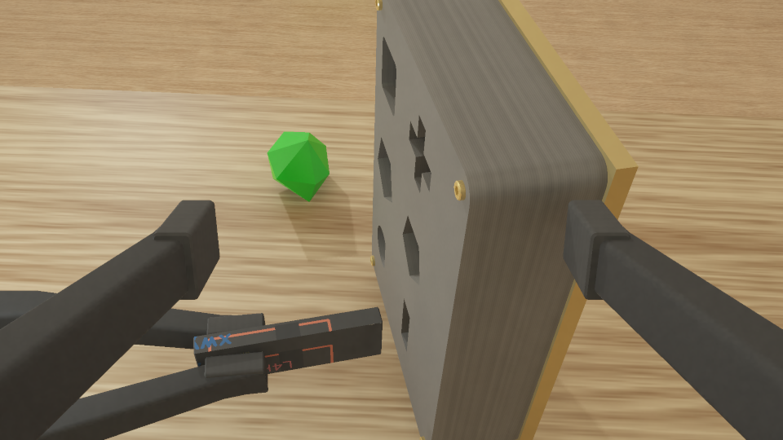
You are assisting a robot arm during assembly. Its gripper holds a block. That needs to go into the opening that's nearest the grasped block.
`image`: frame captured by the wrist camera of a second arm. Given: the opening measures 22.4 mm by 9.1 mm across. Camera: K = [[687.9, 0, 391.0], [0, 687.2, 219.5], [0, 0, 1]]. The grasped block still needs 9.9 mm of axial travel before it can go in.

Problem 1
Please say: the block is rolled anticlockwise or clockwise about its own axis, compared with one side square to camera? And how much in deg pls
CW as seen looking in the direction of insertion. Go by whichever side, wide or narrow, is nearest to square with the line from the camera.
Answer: anticlockwise, 34°
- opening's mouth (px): [405, 325]
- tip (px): [380, 330]
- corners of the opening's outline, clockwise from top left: [403, 298], [409, 317], [406, 352], [401, 333]
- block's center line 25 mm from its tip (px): [314, 342]
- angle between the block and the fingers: 5°
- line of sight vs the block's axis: 82°
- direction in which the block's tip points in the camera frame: [0.97, -0.14, 0.18]
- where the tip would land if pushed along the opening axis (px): [405, 326]
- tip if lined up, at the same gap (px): [379, 330]
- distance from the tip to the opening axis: 0.6 mm
